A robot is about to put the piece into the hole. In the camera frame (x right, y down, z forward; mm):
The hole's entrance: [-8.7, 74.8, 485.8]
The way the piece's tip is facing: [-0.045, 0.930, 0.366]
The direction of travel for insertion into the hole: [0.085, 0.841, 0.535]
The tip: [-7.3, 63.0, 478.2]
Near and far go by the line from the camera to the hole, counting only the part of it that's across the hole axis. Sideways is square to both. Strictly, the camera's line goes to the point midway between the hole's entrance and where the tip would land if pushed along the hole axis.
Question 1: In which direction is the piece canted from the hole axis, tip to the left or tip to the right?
Left
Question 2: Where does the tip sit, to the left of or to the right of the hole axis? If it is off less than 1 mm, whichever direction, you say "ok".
Right
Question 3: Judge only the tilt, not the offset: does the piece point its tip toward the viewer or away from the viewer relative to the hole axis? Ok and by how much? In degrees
Toward, 10°
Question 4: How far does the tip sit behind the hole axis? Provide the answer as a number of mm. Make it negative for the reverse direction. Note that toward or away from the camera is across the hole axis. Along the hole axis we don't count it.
-0.3
